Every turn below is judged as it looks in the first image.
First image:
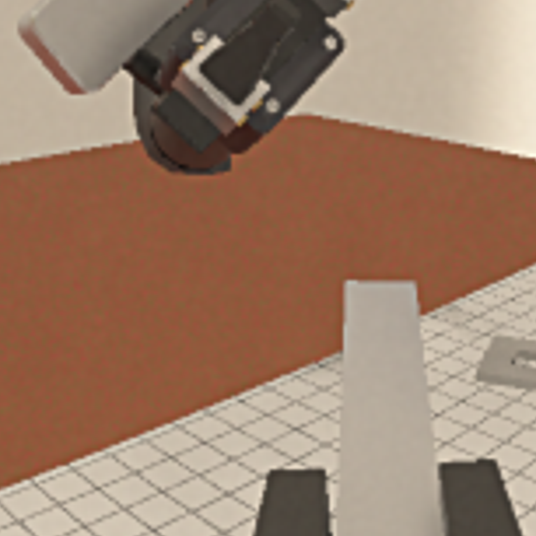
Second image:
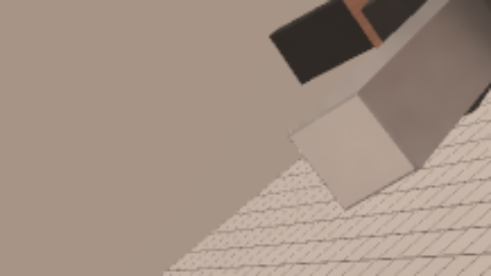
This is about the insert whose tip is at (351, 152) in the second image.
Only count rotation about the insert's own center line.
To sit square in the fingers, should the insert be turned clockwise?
no
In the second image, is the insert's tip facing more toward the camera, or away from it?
toward
